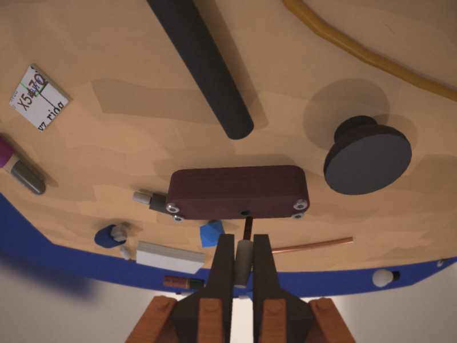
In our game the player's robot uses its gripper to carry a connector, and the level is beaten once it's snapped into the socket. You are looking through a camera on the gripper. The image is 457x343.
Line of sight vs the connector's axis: 59°
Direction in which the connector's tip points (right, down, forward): [0.16, -0.75, 0.64]
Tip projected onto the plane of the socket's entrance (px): [249, 214]
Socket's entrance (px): [244, 213]
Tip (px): [249, 217]
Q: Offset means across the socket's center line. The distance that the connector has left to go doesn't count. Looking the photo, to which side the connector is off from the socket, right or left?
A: Right
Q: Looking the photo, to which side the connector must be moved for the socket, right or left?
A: Left
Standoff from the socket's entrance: 1.7 mm
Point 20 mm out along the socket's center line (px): [244, 252]
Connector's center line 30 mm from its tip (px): [241, 276]
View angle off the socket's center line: 61°
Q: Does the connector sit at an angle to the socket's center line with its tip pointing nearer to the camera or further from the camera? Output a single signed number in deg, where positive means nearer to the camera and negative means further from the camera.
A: -3
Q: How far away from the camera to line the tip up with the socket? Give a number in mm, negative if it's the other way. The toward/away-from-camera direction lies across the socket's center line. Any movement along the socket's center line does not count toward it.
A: -1.2
